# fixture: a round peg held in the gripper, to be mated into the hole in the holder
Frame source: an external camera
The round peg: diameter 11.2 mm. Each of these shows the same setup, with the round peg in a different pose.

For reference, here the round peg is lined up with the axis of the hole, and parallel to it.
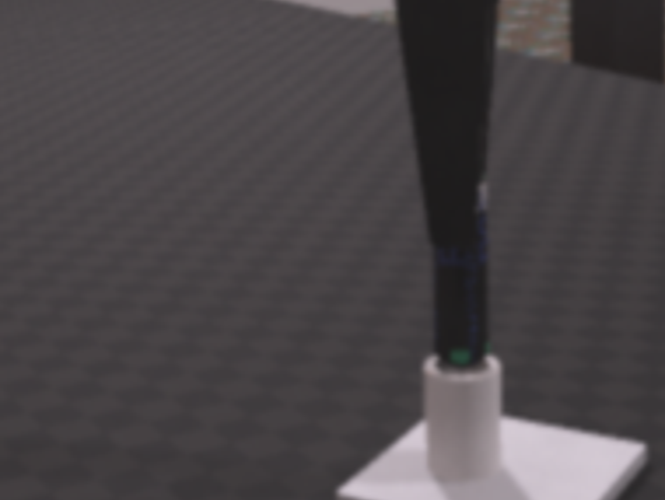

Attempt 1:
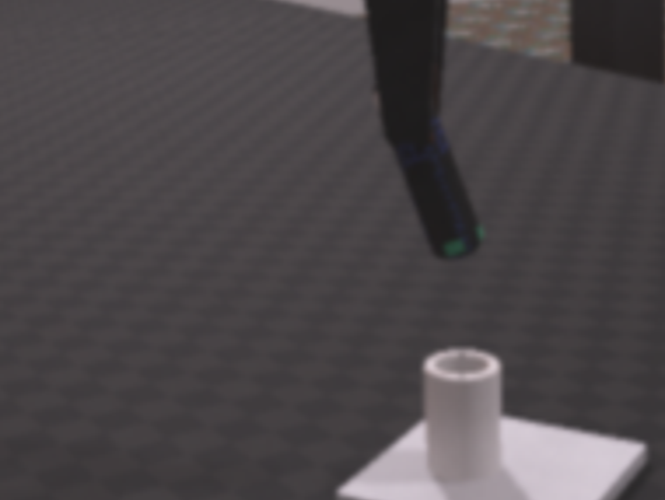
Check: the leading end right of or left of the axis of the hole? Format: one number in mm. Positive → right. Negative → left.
0.3
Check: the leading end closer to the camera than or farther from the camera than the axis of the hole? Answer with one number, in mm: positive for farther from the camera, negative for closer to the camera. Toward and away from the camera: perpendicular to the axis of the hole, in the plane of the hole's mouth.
4.7
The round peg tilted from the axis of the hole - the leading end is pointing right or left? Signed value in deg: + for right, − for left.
19

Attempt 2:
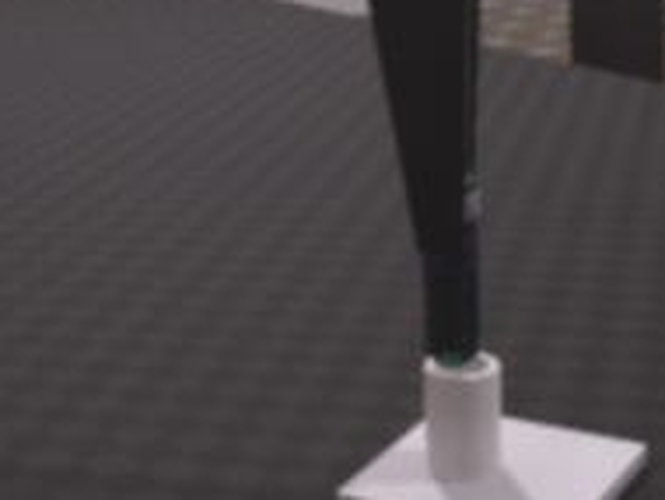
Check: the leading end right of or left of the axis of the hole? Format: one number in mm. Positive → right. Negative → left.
-1.8
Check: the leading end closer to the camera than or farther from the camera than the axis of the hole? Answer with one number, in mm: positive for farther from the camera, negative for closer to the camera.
-5.1
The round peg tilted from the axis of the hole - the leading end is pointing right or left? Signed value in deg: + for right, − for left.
0

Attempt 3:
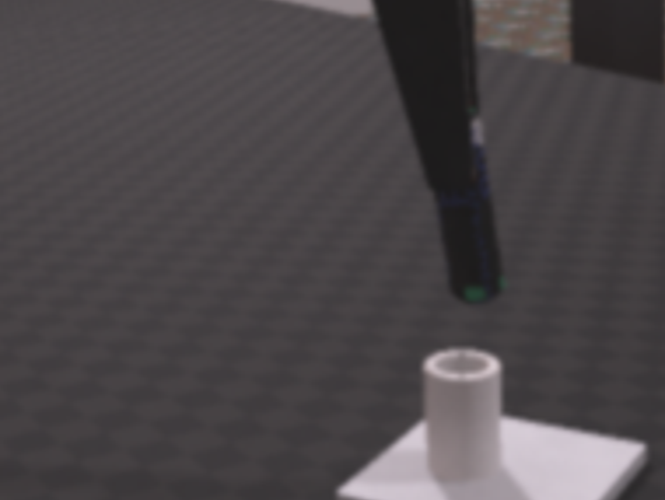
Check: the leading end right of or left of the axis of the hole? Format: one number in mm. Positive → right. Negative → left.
3.6
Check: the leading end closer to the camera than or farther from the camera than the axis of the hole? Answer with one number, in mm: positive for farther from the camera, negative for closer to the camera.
-1.2
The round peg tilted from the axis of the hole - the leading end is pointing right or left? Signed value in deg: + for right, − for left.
7

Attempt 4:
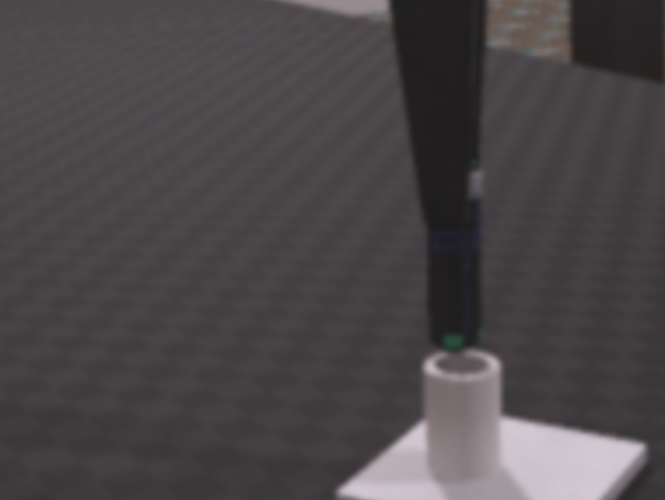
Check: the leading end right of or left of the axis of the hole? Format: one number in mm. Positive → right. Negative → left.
-1.2
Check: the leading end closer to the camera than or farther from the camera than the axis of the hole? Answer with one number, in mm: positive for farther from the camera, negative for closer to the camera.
5.0
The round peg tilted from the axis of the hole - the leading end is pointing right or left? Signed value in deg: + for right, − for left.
0

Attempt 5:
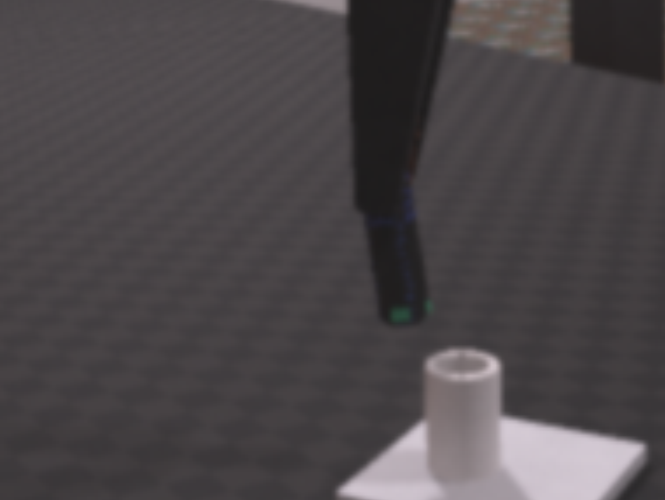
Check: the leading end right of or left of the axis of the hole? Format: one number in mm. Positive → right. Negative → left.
-11.2
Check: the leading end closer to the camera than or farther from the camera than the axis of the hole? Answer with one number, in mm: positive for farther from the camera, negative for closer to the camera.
12.1
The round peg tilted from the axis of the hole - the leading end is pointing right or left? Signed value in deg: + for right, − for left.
8

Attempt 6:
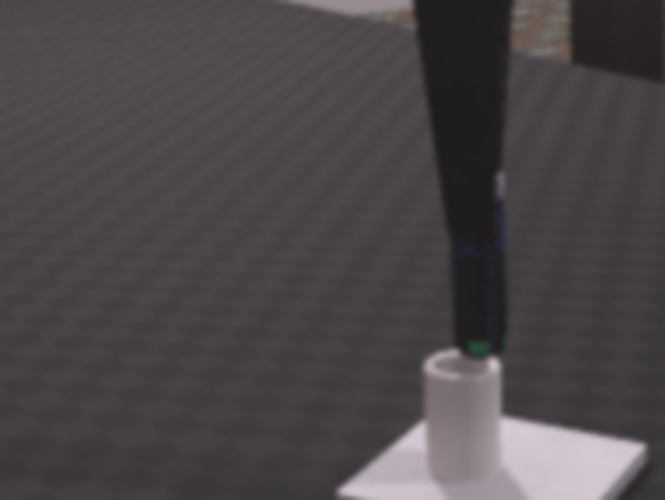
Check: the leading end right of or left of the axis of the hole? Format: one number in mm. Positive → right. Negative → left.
3.8
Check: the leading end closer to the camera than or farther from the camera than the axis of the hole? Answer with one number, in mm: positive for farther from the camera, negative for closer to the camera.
-2.2
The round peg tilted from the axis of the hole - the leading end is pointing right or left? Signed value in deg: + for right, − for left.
1

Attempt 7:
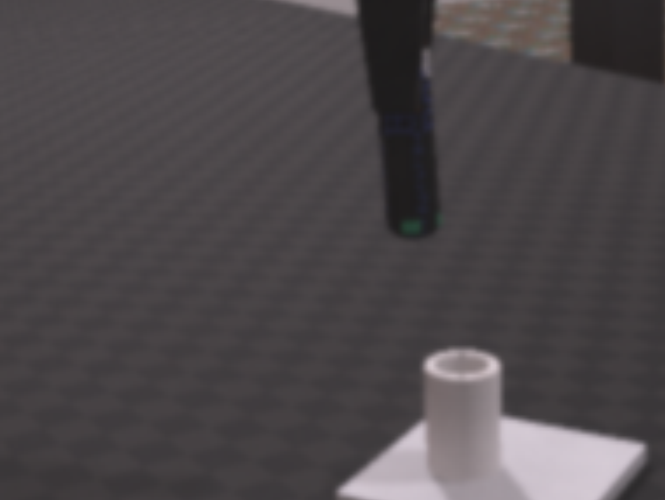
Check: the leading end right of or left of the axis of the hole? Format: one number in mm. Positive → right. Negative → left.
-9.0
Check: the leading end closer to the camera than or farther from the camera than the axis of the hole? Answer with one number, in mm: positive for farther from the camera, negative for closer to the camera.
0.3
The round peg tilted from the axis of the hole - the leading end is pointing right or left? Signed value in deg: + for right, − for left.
3
